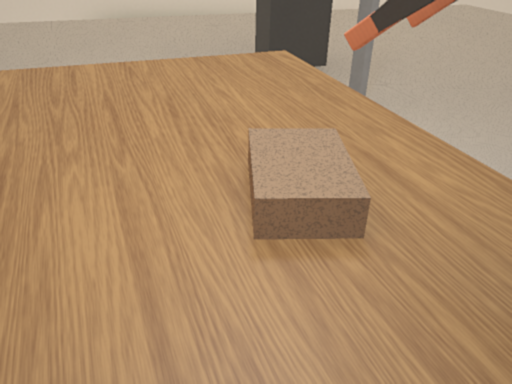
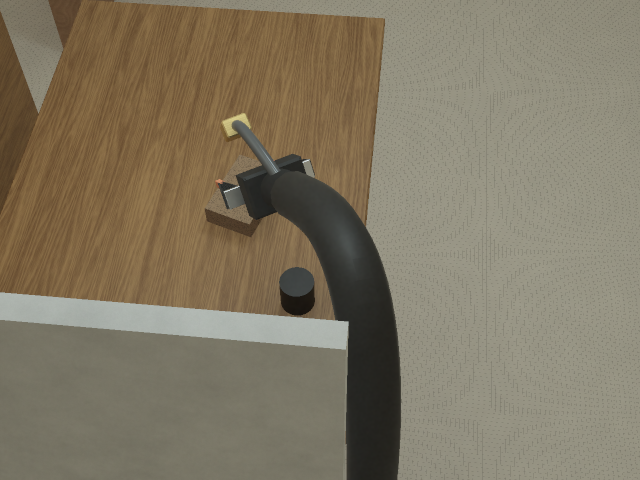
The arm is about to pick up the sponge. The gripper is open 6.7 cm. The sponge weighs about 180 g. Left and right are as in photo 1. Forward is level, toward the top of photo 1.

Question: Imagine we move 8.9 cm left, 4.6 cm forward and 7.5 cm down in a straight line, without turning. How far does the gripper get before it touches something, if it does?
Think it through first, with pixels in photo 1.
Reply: Path of the gripper's tip: (384, 29) to (220, 127)
Height above the table: 12.5 cm to 5.0 cm
Nothing is in the way.
Answer: All the way
